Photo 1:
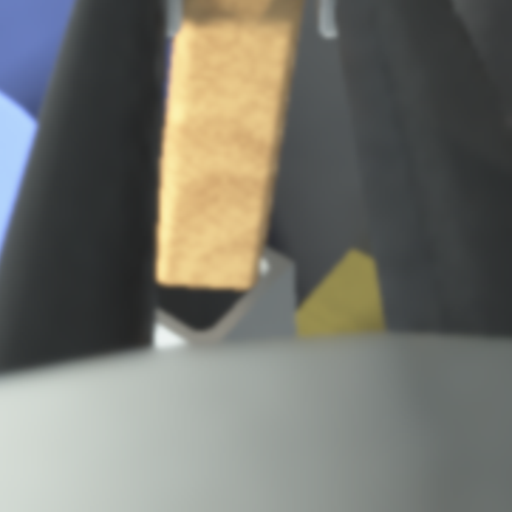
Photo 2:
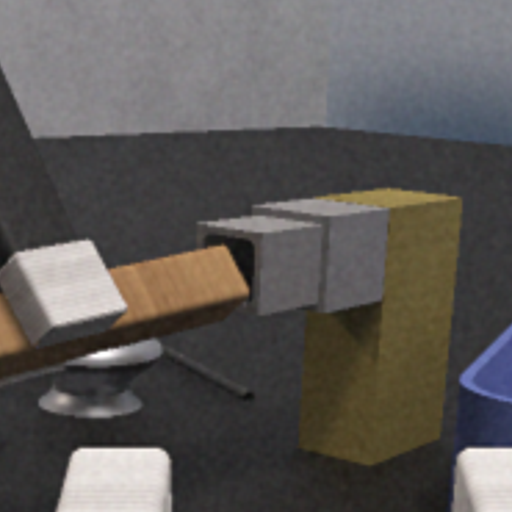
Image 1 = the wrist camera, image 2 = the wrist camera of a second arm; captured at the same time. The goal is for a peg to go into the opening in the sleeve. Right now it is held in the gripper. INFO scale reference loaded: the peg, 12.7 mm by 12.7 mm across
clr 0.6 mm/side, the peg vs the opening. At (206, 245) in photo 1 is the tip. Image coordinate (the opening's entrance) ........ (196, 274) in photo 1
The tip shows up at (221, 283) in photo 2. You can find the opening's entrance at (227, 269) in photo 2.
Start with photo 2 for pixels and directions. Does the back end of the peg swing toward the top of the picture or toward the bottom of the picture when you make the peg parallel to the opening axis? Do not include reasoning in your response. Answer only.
Up
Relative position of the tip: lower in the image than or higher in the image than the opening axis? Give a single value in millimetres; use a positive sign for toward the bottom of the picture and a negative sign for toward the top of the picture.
+2.7
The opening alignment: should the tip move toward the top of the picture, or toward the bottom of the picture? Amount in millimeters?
2.7 mm up
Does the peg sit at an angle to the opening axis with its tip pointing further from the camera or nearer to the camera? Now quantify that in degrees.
9.0° nearer
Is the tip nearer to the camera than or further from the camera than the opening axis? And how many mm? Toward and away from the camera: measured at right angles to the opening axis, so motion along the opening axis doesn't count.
0.4 mm further
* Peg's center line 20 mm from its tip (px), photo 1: (222, 126)
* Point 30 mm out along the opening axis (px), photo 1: (177, 86)
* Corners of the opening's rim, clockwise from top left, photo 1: (118, 284), (189, 217), (274, 264), (204, 338)
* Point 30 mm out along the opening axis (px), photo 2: (134, 285)
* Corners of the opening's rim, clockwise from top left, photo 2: (203, 232), (255, 240), (252, 306), (201, 297)
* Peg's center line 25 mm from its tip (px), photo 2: (132, 304)
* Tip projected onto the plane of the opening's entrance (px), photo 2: (228, 282)
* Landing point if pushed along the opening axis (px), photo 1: (208, 259)
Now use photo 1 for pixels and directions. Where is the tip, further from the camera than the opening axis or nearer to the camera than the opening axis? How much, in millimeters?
2.2 mm further
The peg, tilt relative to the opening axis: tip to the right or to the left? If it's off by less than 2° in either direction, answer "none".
Left
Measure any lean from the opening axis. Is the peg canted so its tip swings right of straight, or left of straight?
Left
